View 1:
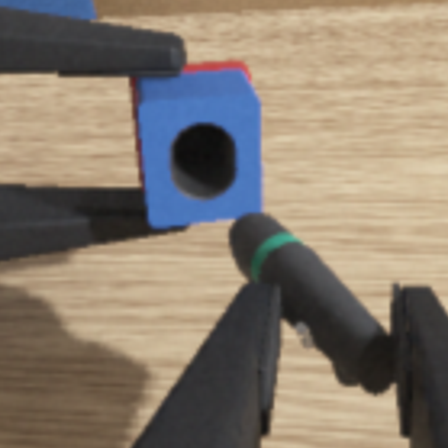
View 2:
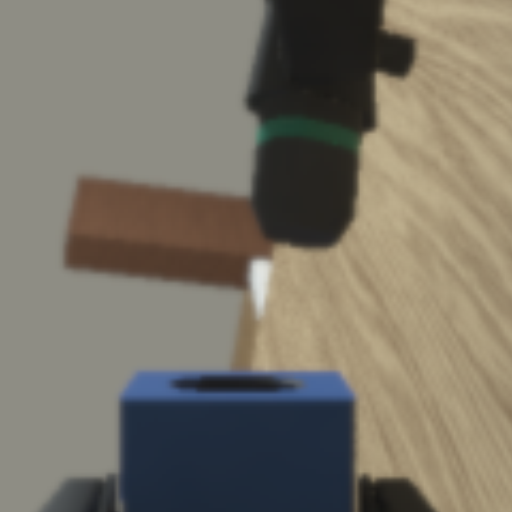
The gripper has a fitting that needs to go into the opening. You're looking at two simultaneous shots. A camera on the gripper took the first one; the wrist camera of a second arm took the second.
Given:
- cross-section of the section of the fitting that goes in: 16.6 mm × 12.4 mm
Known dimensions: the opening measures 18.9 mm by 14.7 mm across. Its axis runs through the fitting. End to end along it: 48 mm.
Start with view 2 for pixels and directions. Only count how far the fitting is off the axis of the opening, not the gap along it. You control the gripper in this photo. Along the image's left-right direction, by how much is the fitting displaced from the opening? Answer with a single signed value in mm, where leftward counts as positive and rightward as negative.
-9.3 mm

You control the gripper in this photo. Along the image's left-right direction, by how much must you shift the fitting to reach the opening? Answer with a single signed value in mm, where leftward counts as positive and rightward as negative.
+9.3 mm

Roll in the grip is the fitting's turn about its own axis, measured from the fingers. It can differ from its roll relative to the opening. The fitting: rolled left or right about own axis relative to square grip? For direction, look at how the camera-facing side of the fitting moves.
right

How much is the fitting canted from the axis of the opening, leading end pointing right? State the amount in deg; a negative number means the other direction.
-5

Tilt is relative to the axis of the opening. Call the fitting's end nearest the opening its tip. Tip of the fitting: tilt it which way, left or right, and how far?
5° to the right

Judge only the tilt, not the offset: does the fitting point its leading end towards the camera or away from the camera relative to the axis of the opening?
towards

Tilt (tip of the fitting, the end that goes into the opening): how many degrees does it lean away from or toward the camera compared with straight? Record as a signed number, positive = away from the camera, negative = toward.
-20°

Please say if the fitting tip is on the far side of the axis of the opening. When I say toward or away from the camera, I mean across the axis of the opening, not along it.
yes

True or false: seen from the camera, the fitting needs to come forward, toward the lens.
True

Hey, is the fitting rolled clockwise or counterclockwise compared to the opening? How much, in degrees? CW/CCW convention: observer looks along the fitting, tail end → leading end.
17° counterclockwise

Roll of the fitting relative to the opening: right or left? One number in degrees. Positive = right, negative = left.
17

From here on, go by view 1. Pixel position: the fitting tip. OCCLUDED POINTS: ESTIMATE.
[247, 235]

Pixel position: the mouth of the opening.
[203, 162]

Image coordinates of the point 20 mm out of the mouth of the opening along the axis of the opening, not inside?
[213, 197]

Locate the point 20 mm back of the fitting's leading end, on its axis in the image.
[296, 283]

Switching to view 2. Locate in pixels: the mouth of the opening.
[237, 383]

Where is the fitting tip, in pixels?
[300, 237]

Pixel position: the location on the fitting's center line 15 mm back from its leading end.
[308, 147]

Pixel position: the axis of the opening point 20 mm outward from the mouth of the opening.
[237, 247]

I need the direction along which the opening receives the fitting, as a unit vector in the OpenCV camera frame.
[0.00, 0.99, 0.11]

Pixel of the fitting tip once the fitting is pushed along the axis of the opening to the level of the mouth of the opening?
[299, 376]

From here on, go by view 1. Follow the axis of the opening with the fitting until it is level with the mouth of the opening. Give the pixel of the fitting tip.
[233, 195]
